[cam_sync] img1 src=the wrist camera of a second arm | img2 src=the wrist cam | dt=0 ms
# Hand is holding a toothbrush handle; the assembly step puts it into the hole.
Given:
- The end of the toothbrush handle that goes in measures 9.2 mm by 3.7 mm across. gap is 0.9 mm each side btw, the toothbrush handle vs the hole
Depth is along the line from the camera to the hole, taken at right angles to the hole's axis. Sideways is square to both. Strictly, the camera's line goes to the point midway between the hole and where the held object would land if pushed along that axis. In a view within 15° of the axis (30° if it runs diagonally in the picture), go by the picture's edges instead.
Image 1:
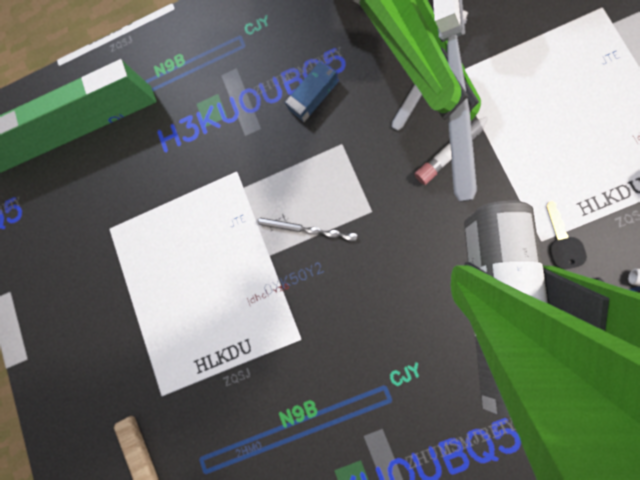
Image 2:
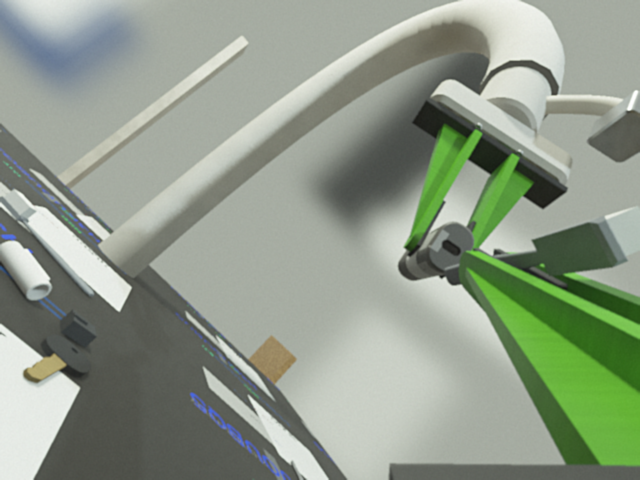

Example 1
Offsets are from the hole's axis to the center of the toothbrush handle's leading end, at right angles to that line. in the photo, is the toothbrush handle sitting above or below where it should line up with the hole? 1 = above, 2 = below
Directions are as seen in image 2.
2
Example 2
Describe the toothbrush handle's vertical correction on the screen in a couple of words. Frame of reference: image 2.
Move it up
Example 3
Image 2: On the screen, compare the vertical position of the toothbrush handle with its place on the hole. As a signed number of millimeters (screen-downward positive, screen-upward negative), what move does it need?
-13.5 mm
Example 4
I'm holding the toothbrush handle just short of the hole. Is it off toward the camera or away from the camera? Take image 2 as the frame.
It's off toward the camera.
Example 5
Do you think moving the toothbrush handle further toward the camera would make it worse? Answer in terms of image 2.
Yes
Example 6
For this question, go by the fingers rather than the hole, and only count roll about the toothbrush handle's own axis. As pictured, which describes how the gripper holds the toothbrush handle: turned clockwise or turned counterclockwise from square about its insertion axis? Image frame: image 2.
It's held turned counterclockwise from square.
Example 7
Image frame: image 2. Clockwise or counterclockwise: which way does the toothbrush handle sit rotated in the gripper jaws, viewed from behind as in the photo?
Counterclockwise
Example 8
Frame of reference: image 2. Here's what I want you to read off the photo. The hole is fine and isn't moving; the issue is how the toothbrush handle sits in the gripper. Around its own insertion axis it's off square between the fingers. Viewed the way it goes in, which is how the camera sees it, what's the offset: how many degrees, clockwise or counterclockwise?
23 degrees counterclockwise
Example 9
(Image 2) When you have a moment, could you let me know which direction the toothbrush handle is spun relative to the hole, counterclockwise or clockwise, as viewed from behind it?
Clockwise
